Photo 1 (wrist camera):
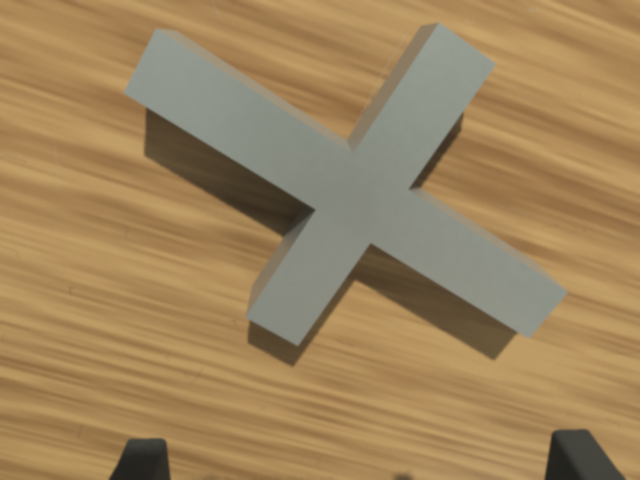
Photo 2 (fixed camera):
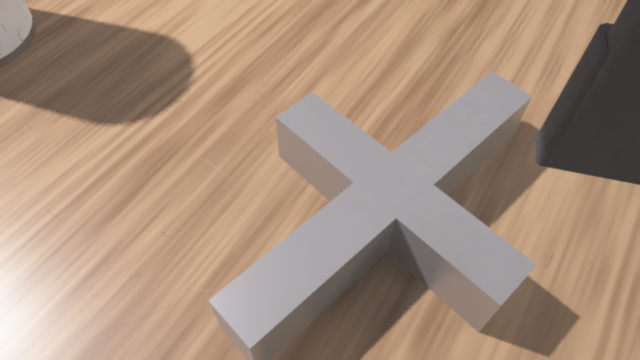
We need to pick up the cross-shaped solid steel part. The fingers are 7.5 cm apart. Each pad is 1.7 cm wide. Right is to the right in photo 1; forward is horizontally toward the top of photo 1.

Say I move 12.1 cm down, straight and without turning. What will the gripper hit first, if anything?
The cross-shaped solid steel part

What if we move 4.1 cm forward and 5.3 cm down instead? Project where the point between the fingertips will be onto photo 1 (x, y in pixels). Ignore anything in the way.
(344, 206)

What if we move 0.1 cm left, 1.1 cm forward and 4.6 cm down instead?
(340, 317)

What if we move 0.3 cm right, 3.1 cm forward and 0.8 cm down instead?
(376, 312)

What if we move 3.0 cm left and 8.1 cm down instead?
(249, 299)

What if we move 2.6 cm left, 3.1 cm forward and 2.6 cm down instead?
(236, 280)
